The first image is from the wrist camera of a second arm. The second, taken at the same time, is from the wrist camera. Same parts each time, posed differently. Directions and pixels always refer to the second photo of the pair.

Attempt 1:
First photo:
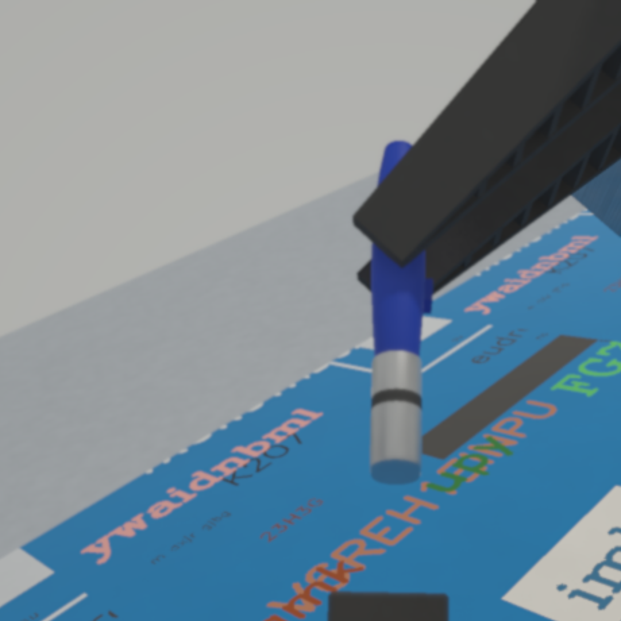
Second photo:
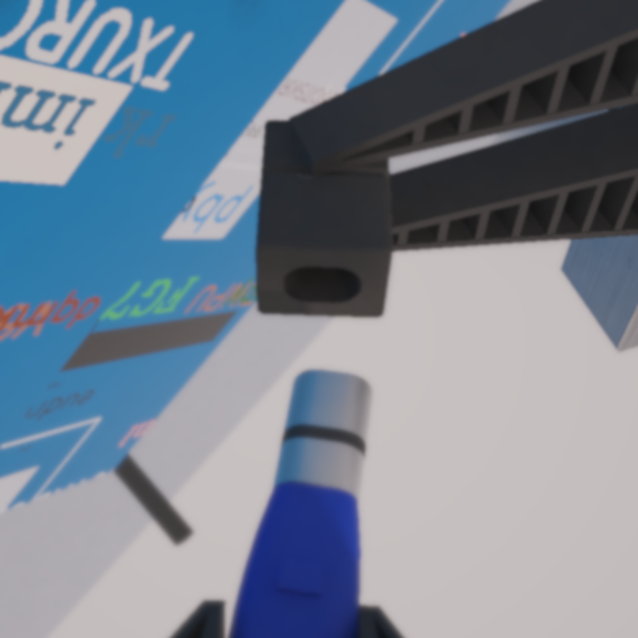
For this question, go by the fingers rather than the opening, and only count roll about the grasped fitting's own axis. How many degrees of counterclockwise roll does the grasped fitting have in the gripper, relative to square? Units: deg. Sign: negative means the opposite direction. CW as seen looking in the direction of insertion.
0
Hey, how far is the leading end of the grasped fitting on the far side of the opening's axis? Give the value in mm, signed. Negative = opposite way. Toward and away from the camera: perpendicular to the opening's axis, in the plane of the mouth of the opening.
-1
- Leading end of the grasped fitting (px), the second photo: [333, 385]

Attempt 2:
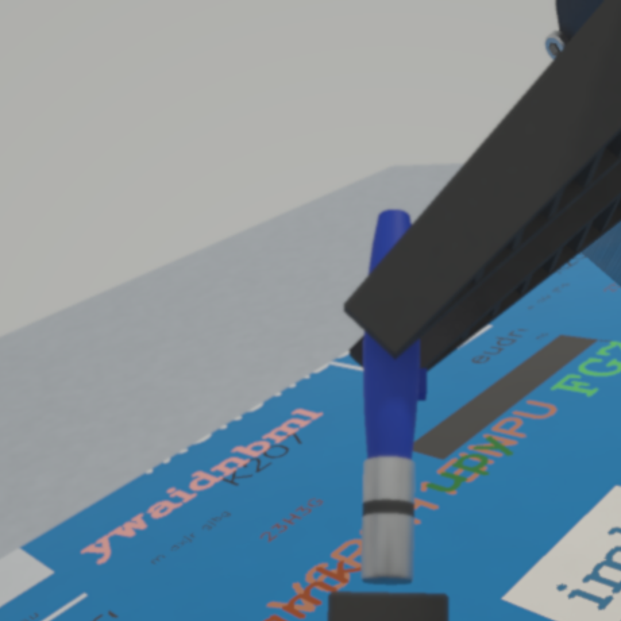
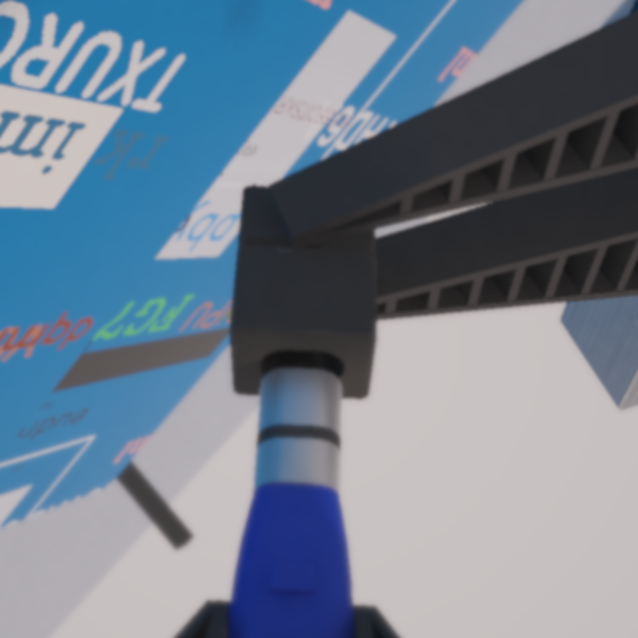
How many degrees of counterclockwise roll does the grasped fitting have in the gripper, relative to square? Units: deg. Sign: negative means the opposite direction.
0
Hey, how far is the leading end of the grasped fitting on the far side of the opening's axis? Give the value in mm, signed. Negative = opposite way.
0
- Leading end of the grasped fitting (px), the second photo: [301, 383]

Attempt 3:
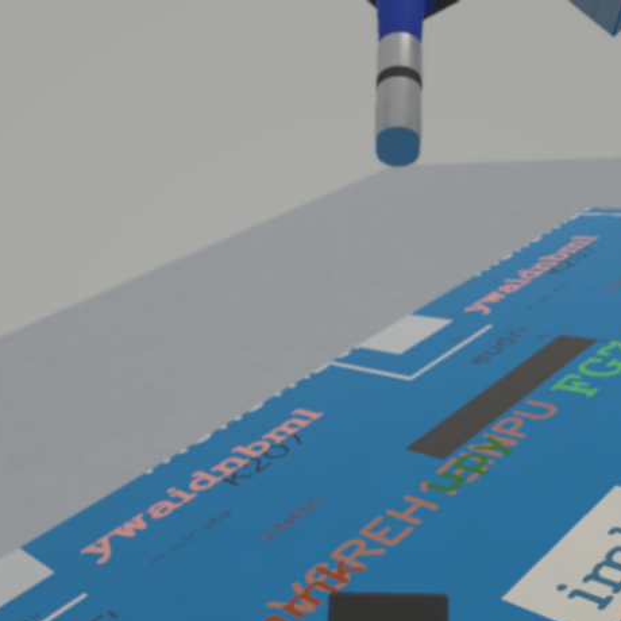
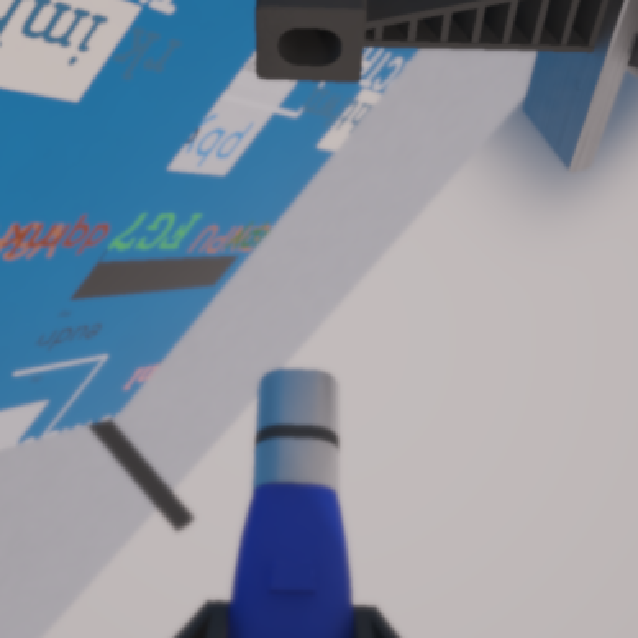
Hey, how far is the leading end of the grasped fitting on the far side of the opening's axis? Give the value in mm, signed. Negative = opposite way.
0
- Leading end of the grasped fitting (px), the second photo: [299, 383]

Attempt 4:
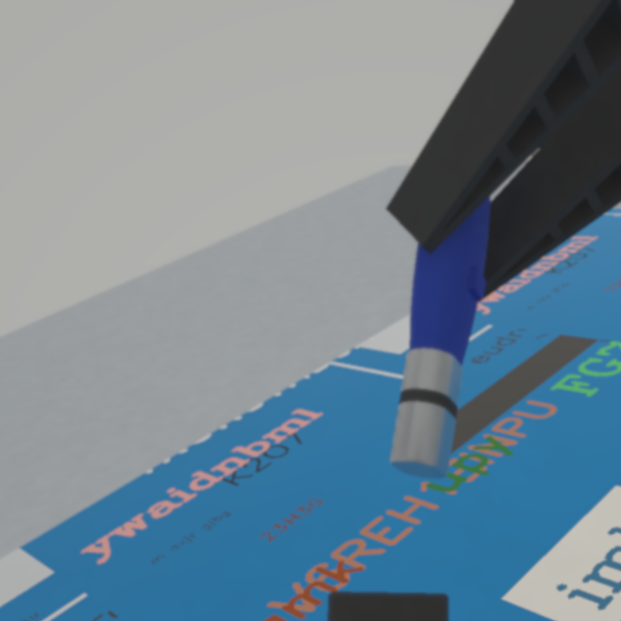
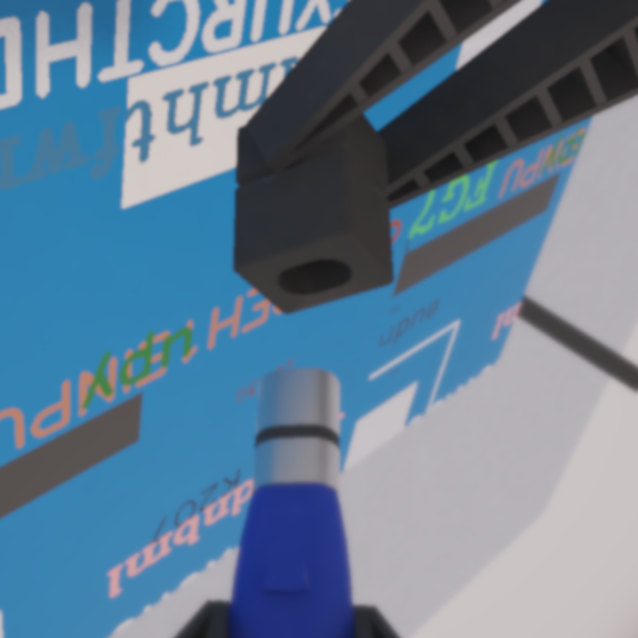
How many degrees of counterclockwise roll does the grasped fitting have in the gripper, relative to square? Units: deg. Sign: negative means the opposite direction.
9
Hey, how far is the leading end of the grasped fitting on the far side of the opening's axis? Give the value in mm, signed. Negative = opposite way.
-3
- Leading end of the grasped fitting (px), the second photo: [299, 383]
